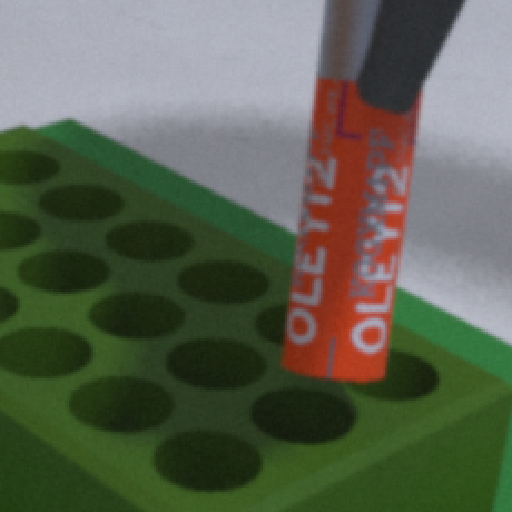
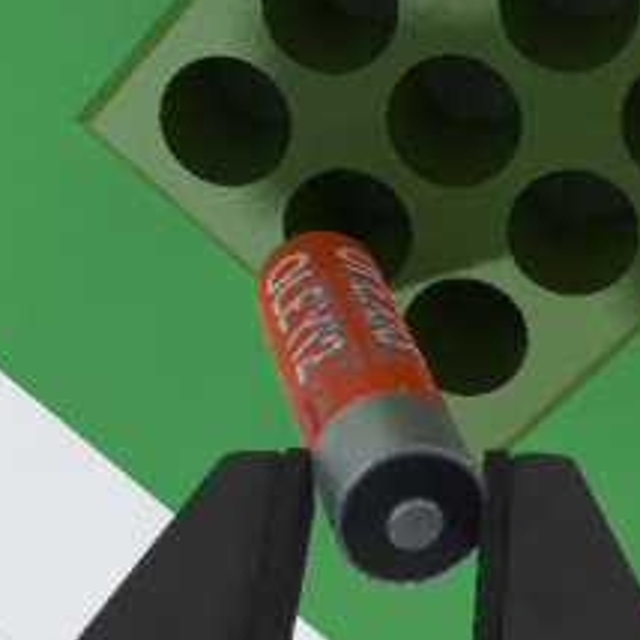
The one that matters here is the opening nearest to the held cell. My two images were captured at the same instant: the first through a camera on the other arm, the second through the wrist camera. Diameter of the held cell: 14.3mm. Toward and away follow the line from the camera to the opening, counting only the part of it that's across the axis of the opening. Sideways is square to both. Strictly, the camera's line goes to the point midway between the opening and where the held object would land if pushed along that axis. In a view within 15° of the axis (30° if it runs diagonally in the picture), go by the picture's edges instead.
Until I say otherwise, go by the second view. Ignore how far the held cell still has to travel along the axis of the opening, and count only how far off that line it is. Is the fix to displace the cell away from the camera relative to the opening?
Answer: No
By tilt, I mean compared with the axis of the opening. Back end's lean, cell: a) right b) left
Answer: a
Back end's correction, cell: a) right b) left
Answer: b
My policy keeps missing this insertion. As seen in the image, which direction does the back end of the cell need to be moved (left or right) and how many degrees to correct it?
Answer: Left, 20 degrees
